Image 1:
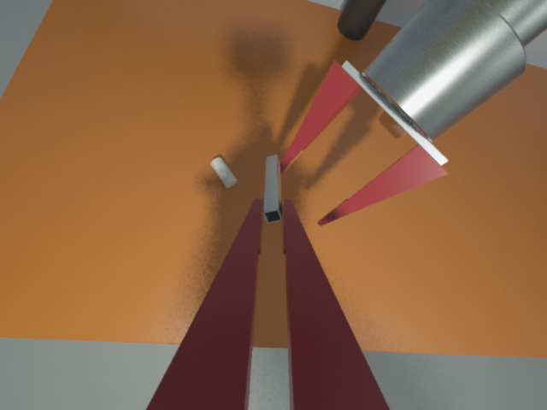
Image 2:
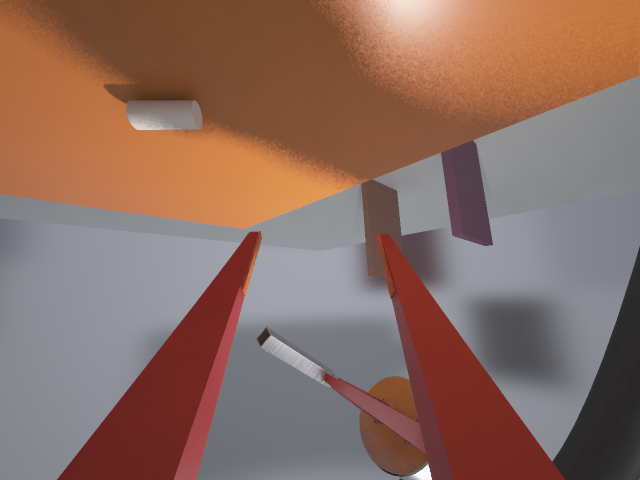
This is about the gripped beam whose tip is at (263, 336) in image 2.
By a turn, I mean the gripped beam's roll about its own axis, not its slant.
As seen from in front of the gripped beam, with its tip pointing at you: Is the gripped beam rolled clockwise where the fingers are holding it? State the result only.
Yes
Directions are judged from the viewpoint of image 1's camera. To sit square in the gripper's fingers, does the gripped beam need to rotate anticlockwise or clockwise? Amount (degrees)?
17° clockwise
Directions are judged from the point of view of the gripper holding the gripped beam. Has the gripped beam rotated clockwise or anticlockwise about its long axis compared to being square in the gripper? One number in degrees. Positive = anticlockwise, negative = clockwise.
17
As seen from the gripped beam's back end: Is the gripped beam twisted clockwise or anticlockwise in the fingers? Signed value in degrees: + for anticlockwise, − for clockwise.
17
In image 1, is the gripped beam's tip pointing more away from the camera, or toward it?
Away
